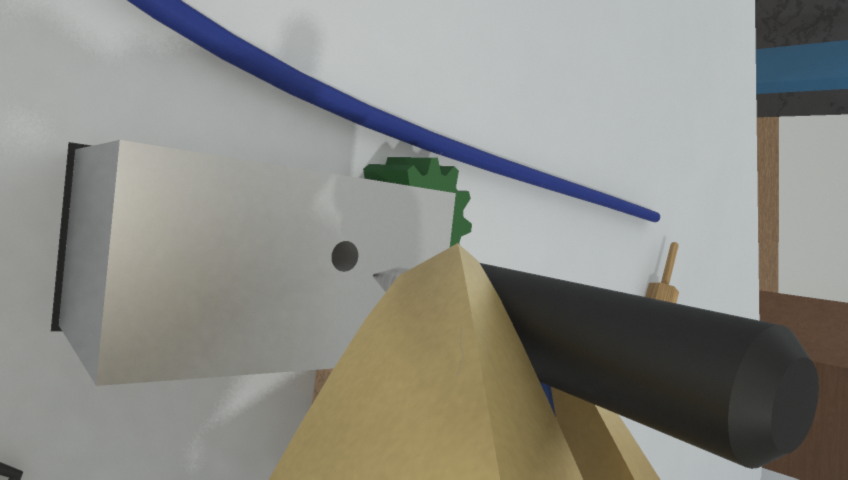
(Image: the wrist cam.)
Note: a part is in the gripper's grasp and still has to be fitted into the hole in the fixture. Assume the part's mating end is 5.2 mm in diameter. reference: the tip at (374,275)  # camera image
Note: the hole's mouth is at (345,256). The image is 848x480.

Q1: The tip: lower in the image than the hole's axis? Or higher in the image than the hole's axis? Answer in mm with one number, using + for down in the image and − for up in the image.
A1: 2.1
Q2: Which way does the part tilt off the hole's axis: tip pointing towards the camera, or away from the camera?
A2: away
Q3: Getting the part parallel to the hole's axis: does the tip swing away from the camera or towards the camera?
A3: towards
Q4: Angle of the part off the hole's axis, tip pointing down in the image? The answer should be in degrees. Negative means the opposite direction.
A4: -1
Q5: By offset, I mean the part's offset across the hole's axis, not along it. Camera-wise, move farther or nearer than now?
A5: Farther
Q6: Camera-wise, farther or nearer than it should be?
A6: Nearer
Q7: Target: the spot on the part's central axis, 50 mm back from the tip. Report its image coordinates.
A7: (632,354)
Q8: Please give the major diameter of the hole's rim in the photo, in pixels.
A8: 31 px
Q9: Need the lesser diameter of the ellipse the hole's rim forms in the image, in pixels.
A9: 27 px
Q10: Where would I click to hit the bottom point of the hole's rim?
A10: (341,271)
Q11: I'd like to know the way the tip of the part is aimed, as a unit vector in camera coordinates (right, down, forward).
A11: [-0.56, -0.10, 0.82]
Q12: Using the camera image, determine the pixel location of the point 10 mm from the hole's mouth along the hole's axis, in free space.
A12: (375,262)
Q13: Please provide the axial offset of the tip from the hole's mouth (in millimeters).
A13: 11.7 mm
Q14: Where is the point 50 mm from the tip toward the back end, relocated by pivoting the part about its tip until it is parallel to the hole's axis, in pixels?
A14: (653,345)
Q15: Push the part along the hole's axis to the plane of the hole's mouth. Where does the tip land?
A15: (339,266)
